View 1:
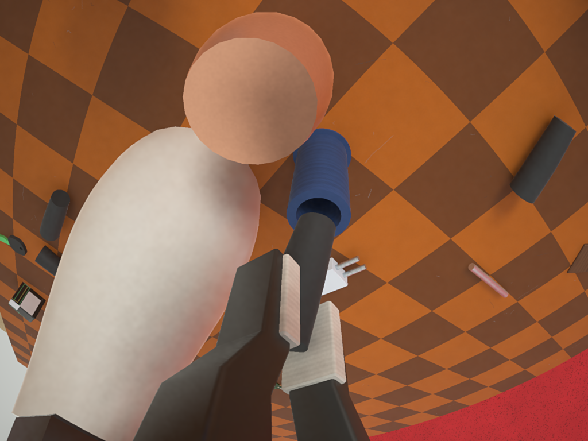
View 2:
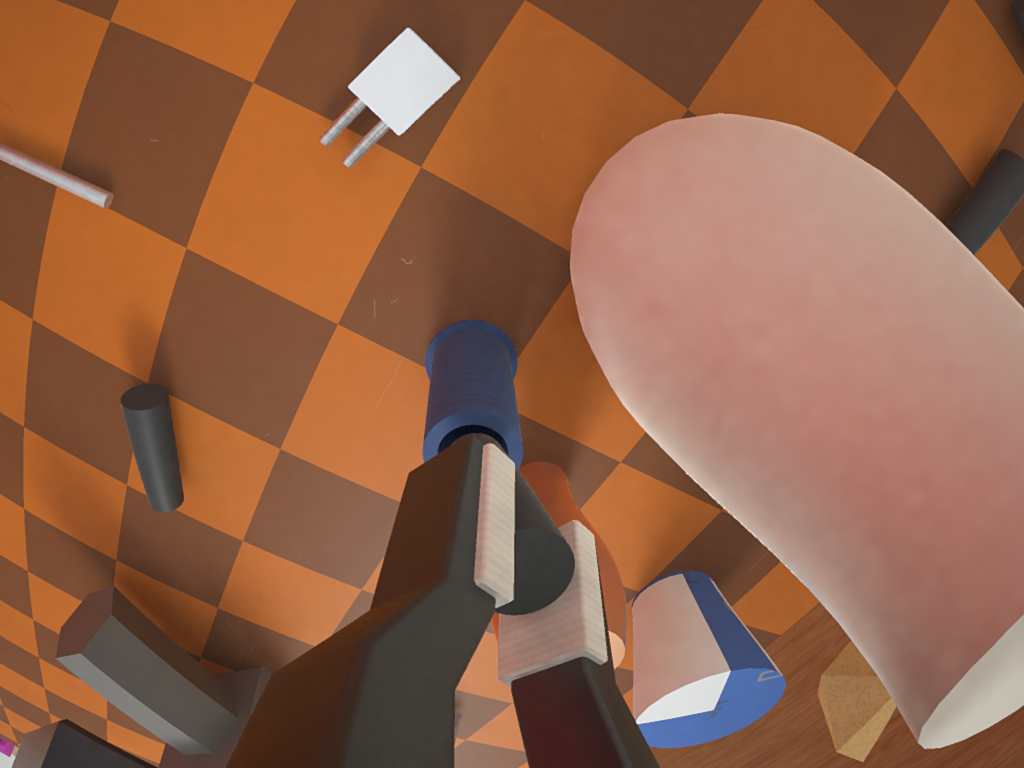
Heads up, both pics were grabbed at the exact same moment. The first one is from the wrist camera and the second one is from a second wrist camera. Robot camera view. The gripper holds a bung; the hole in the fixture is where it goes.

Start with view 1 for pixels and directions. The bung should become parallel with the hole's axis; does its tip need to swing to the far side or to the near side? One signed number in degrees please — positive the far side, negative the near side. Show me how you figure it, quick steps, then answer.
If it were straight, the bung would be seen about 41° from end-on
It's seen about 53° from end-on
Its rear end leans 53 - 41 = 12° to the far side, so its tip points to the near side
Answer: 12
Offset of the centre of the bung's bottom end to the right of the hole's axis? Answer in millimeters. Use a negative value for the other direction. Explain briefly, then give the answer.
Tip at (316, 225), hole at (318, 216)
Gap along the axis ≈ 3.9 mm
Pushed straight in, it lands at (317, 218)
Its miss has a component of 1.0 px left
Scale that way ≈ 2.92 px/mm
Offset = 1.0 / 2.92 = 0.3 mm
Answer: -0.3
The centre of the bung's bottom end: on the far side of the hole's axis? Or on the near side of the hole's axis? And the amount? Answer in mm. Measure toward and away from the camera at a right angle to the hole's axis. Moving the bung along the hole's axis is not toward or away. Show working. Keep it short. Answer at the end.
View 1: tip at (316, 225), hole at (318, 216)
View 2: tip at (474, 461), hole at (472, 454)
Let g be the gap along the axis, d the offset away from view 1's camera, and s the offset to the right in view 1
s ≈ -0.4 mm
In view 1 it looks 3.2 mm out along the axis: 0.63 g + 0.78 d = 3.2
In view 2 it looks 1.6 mm out along the axis: 0.59 g - 0.8 d + 0.09 s = 1.6
Solving: g = 4.0 mm, d = 0.9 mm
Answer: Far side, 0.9 mm
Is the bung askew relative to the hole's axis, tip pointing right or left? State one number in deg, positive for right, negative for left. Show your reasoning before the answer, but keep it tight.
Tip at (316, 225)
20 mm back along its center line: (300, 276)
If it were straight, that would be at (313, 270)
The difference has a component of 12.8 px left
At about 3.39 px/mm, that's 12.8 / 3.39 = 3.8 mm
Its rear end leans asin(3.8 / 20) = 11° that way, so its tip points right
Answer: 11
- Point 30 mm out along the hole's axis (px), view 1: (314, 284)
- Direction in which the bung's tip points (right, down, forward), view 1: [0.28, -0.75, 0.60]
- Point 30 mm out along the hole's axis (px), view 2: (475, 554)
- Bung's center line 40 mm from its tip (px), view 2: (521, 568)
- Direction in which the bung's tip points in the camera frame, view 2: [-0.24, -0.28, 0.93]
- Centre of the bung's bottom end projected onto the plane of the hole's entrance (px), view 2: (474, 450)
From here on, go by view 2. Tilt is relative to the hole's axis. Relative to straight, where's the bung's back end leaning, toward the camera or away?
It's leaning toward the camera.
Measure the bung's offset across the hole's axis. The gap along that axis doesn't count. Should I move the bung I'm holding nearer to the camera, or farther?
I should move it farther.
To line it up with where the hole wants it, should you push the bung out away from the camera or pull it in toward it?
Push out
